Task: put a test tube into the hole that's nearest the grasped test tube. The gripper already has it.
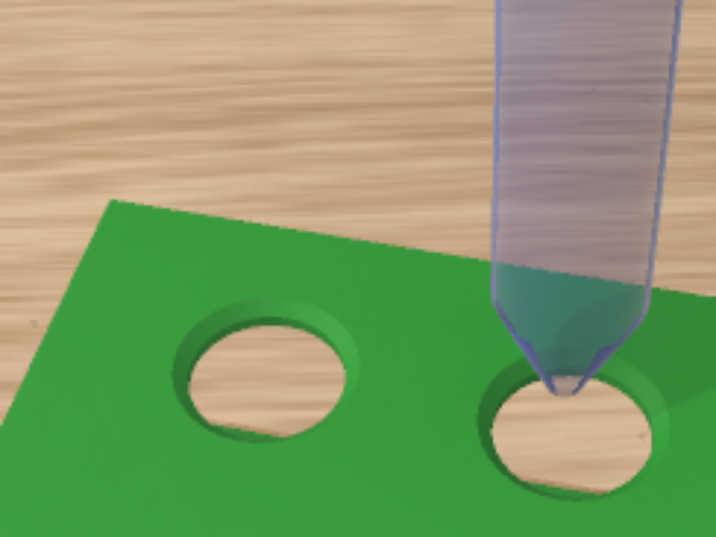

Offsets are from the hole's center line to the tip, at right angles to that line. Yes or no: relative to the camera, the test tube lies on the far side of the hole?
Yes

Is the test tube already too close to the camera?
No

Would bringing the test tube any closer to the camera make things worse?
No

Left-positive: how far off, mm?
1.2 mm

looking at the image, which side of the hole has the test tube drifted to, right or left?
left

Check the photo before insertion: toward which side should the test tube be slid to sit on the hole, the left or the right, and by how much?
The right, 1.2 mm
